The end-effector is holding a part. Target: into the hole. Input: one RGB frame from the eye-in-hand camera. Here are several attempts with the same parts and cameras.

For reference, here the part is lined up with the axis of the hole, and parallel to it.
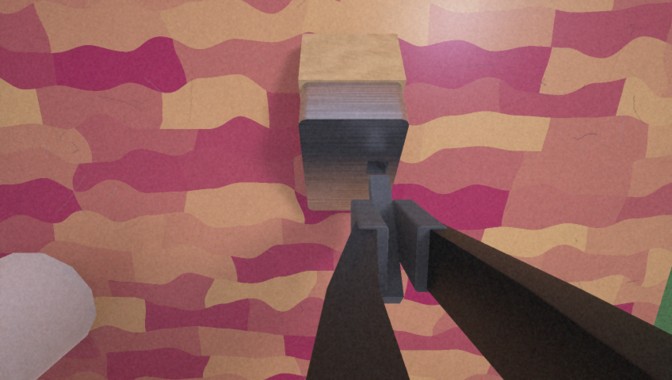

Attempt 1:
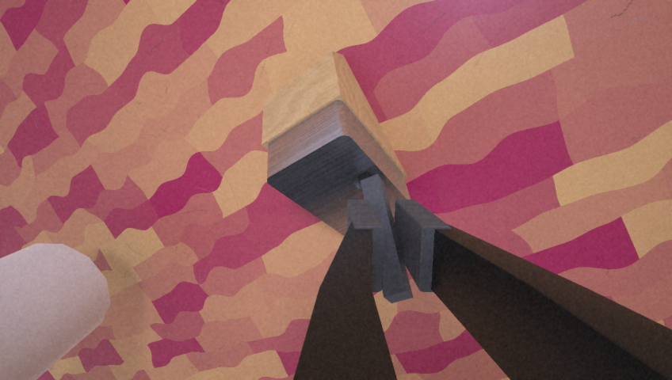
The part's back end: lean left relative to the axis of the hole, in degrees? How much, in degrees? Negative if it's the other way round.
0

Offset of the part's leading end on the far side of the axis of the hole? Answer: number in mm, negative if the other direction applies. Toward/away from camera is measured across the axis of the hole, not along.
-0.9
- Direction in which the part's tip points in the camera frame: [-0.10, -0.79, 0.60]

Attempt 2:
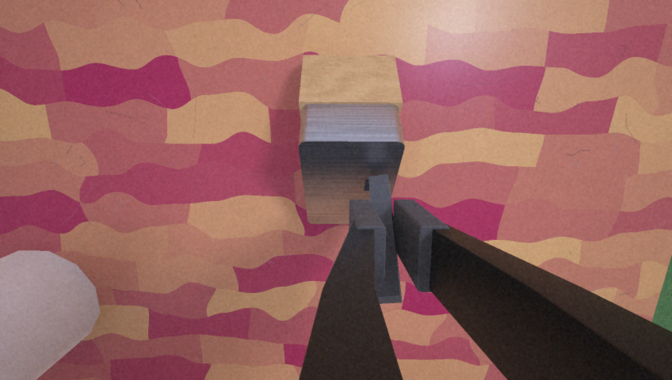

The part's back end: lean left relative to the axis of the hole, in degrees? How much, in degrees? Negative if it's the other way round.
0

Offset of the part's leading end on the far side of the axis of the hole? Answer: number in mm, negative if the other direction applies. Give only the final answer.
-8.7
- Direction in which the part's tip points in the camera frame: [0.02, -0.83, 0.56]

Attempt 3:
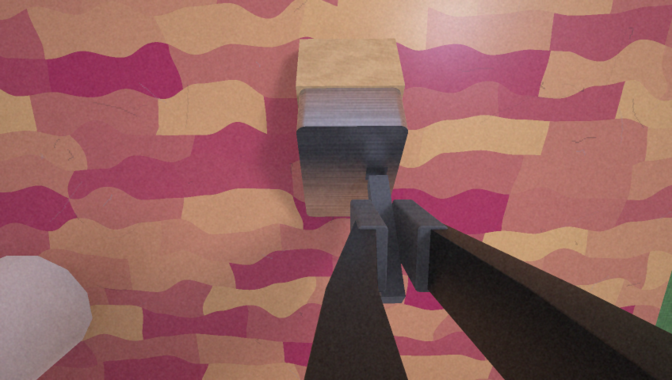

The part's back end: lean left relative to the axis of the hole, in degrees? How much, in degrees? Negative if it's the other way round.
-1

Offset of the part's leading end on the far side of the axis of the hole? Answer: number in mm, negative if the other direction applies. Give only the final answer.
-0.2
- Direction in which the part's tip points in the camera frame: [-0.02, -0.83, 0.56]

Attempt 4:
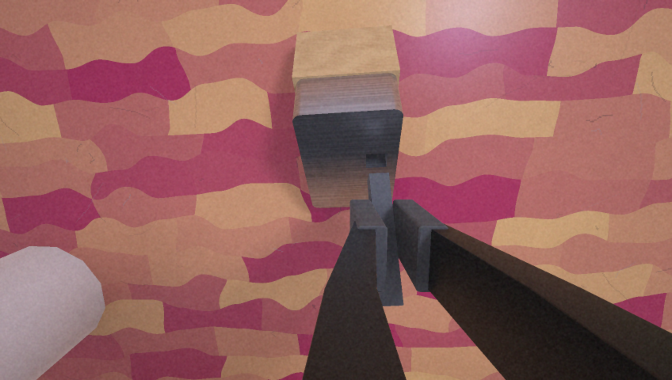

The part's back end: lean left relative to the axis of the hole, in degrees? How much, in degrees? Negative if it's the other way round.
0

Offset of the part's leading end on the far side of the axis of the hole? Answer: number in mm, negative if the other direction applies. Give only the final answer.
-2.0
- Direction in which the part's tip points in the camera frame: [-0.04, -0.94, 0.34]
